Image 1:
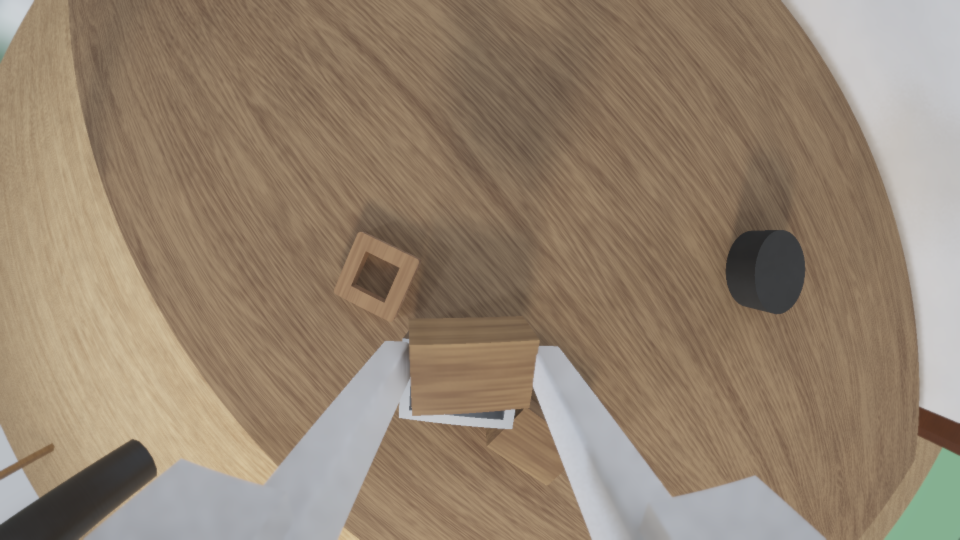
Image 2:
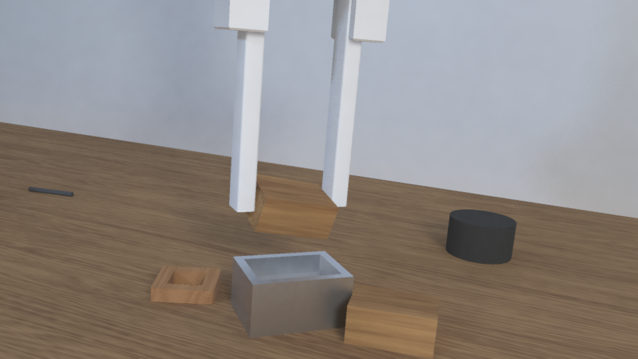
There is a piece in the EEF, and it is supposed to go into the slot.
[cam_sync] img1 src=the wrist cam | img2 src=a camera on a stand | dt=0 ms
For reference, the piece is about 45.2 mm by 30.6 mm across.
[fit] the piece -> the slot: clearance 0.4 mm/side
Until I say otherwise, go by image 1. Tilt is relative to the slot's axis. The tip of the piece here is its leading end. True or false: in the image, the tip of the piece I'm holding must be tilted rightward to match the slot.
True
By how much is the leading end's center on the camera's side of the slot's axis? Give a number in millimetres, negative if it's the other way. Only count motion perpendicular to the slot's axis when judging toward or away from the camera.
23.2
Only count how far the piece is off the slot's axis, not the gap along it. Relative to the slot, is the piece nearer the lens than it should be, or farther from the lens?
Nearer
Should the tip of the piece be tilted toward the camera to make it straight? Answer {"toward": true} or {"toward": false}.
{"toward": false}
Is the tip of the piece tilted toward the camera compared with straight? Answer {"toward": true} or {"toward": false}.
{"toward": true}
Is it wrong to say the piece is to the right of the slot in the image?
No
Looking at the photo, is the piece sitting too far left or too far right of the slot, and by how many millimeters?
Too far right, 1.3 mm
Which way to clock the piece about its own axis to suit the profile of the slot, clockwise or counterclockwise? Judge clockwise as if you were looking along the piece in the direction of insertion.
clockwise
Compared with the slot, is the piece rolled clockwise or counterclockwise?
counterclockwise
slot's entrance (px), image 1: (458, 386)
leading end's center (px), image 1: (465, 351)
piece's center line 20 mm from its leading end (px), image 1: (474, 379)
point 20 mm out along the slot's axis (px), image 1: (457, 404)
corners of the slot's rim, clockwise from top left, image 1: (412, 349), (511, 360), (503, 419), (409, 410)
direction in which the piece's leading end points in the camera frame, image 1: [-0.19, -0.31, 0.93]
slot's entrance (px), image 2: (292, 266)
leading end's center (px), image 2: (282, 222)
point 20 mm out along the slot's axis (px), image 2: (294, 231)
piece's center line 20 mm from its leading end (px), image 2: (294, 191)
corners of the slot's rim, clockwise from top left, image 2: (243, 259), (320, 254), (341, 273), (259, 280)
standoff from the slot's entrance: 18.3 mm
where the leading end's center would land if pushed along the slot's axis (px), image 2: (281, 252)
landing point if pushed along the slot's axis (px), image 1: (466, 340)
